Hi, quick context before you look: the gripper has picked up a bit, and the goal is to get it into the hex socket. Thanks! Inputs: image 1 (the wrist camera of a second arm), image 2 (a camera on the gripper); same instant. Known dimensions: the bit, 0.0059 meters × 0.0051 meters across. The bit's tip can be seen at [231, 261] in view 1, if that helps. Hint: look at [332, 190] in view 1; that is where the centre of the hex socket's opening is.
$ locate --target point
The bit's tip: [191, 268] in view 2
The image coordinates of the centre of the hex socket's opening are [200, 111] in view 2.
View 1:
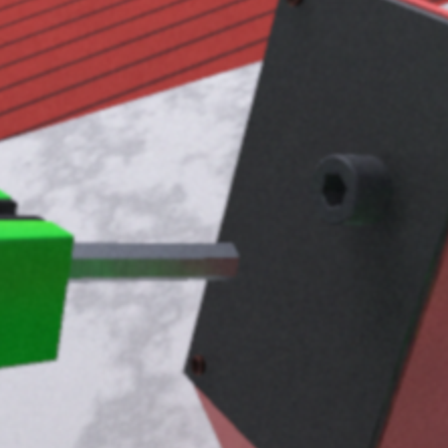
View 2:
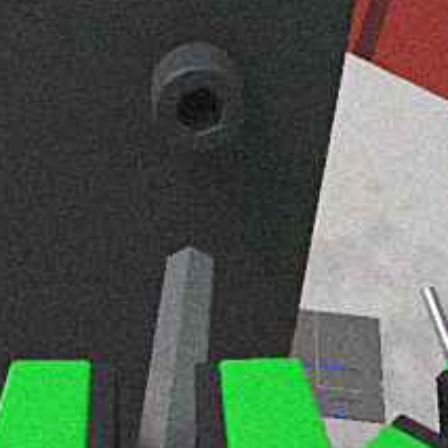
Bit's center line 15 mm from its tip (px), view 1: [140, 262]
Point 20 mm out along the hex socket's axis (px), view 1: [232, 190]
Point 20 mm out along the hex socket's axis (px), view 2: [210, 184]
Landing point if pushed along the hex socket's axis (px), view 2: [184, 200]
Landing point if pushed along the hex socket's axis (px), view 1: [312, 256]
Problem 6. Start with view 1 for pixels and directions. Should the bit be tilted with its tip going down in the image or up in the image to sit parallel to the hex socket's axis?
Up
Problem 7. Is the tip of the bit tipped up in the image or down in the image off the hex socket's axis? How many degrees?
3 deg down
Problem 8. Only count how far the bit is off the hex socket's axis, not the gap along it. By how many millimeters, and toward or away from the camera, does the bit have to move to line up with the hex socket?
5 mm toward the camera.
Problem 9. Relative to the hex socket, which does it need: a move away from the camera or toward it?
toward
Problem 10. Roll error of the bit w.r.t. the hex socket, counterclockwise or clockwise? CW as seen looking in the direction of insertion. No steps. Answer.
Counterclockwise
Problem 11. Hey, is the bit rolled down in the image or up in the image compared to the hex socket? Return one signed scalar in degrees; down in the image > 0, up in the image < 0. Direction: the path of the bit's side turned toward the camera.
-10
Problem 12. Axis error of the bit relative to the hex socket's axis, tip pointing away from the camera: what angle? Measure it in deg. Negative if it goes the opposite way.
-5
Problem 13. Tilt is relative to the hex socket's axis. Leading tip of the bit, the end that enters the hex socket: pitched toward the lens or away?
Toward the lens
